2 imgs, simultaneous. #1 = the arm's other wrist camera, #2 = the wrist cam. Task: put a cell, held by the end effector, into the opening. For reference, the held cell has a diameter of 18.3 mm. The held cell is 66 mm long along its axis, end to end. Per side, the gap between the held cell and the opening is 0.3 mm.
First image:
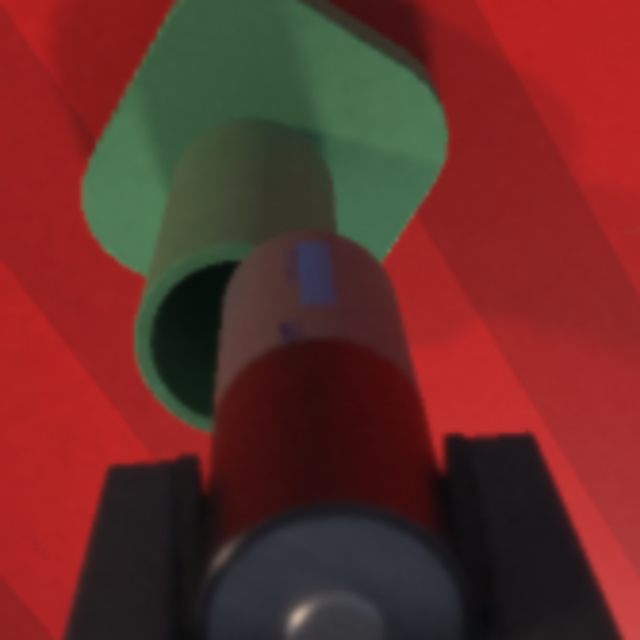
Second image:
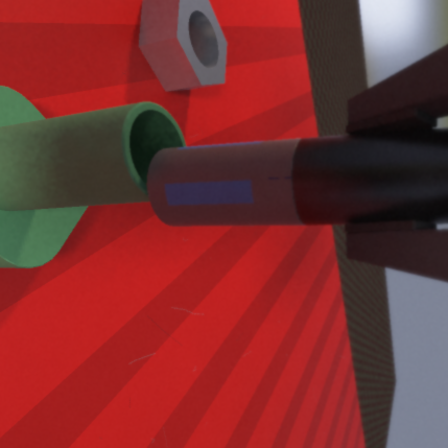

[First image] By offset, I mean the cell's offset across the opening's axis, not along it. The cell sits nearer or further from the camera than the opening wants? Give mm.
Nearer, 4.1 mm.
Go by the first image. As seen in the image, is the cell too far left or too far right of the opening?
Too far right
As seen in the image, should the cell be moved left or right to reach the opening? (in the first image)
Left
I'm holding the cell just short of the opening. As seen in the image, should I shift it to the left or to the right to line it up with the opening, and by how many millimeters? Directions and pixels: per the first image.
To the left, 7.4 mm
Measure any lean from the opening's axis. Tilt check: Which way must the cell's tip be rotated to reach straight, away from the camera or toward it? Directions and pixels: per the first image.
The tip must be rotated 3.3° toward the camera.
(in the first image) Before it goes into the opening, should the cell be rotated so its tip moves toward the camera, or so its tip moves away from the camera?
It should be rotated so its tip moves toward the camera.
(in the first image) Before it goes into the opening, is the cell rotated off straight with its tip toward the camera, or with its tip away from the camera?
It's rotated with its tip away from the camera.
